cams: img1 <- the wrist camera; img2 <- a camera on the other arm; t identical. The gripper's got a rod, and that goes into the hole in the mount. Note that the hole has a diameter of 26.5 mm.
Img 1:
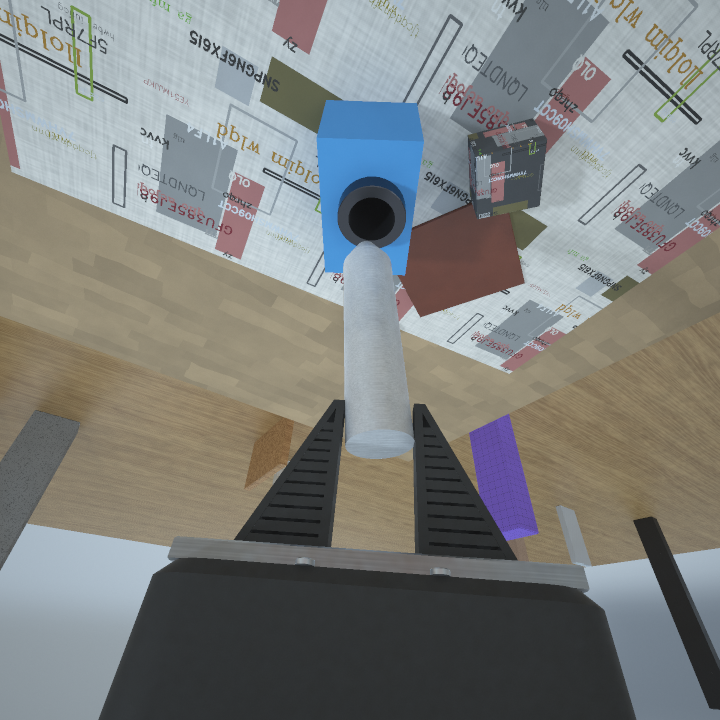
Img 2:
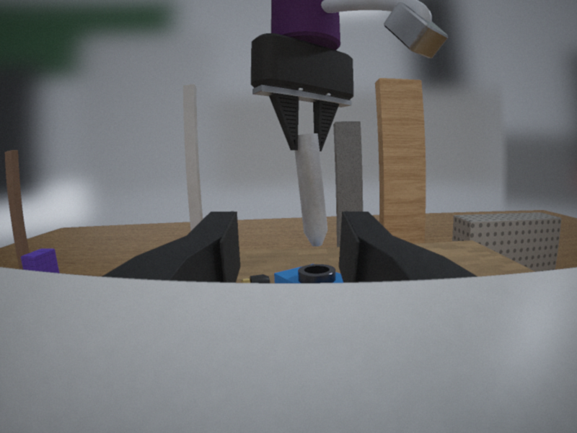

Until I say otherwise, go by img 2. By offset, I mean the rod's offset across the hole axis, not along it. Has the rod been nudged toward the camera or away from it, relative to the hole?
Away from it
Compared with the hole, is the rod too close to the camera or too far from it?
Too far
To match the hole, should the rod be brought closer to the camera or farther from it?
Closer
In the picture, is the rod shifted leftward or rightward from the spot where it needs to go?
It's shifted rightward.
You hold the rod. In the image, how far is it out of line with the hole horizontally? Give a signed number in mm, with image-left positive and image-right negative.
-0.9 mm
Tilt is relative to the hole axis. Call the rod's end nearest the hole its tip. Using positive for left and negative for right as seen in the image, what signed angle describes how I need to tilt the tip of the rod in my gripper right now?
4°
